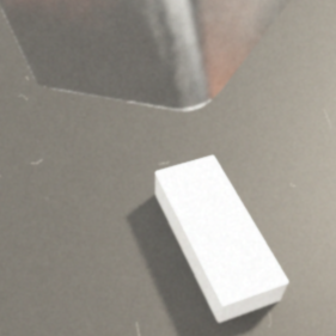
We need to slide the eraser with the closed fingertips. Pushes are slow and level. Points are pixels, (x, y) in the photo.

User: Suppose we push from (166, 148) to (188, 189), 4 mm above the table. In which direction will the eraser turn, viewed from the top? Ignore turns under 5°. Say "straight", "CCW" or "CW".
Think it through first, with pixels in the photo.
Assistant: In the photo, it goes mostly down.
The center of mass is at (215, 233). Projected to the push's height, it's at (214, 237).
The push's line passes through the center of mass.
Pushing down, through the center of mass, slides it with almost no turn.
Answer: straight
